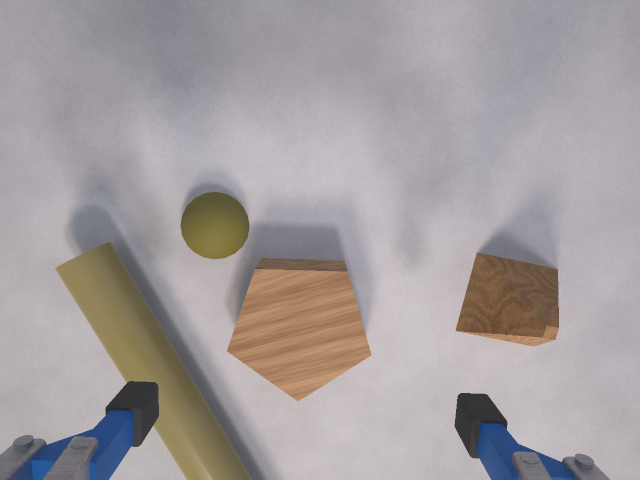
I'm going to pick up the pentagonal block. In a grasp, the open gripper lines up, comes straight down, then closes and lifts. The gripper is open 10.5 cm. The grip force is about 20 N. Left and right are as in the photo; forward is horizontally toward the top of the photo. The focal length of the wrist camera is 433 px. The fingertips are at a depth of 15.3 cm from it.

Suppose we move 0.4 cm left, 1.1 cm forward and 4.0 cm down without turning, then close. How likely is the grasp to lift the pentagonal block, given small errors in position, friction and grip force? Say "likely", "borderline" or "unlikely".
borderline

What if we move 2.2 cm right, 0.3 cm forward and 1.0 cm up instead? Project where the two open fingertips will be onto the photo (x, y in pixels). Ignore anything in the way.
(213, 409) and (530, 420)

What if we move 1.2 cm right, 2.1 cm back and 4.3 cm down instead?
(222, 392) and (450, 400)

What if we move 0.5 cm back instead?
(159, 412) and (454, 422)

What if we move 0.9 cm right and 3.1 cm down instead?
(207, 361) and (455, 370)

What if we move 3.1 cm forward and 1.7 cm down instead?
(170, 299) and (445, 310)

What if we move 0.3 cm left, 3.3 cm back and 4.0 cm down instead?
(187, 420) and (417, 428)

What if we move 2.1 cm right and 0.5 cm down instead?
(221, 392) and (507, 403)

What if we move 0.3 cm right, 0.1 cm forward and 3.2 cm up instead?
(129, 457) and (503, 470)
